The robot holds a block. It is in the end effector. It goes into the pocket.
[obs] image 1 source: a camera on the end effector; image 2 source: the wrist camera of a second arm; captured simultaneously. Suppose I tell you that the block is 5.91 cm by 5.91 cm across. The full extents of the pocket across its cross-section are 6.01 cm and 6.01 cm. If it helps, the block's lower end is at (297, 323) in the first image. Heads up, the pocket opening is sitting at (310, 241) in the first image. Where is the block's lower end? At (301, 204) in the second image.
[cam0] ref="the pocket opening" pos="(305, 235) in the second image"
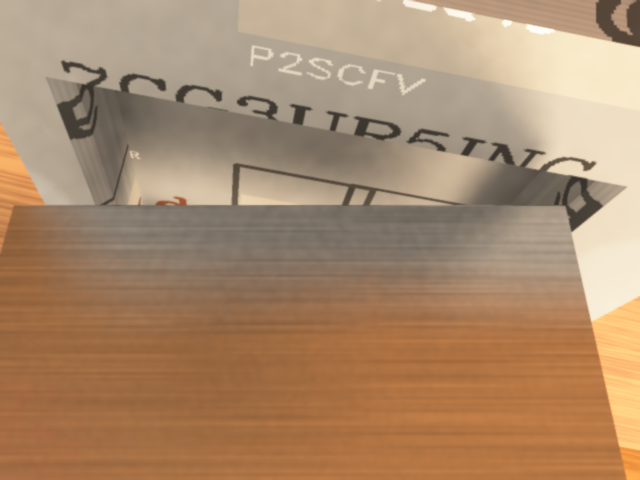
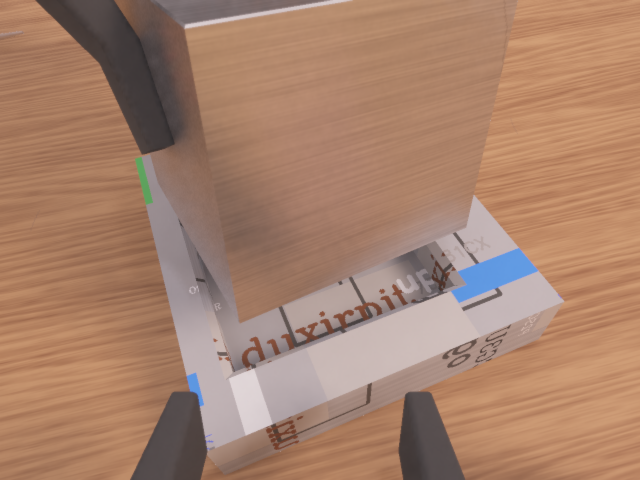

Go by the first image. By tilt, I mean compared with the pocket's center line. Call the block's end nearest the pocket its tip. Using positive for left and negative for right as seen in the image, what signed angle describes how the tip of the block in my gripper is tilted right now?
7°
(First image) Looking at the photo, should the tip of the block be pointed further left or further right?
It should be pointed further right.
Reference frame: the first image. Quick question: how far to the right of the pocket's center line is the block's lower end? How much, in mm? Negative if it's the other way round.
-0.1
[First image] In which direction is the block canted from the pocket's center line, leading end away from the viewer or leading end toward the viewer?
away
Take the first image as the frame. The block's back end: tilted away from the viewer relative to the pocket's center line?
no
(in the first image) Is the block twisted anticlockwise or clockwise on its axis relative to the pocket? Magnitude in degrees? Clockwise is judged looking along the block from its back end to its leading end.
anticlockwise, 8°
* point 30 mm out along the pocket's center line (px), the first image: (278, 446)
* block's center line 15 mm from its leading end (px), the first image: (295, 426)
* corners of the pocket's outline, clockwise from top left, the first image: (68, 91), (601, 191), (445, 325), (131, 271)
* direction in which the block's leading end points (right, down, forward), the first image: [0.00, -0.85, 0.53]
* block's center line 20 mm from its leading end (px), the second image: (297, 135)
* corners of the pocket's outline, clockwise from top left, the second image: (178, 197), (357, 141), (455, 281), (231, 369)
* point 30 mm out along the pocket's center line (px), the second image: (296, 155)
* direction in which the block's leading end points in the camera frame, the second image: [0.02, 0.77, 0.64]
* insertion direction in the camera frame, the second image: [0.05, 0.62, 0.79]
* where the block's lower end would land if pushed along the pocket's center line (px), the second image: (304, 235)
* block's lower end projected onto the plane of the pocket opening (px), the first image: (309, 240)
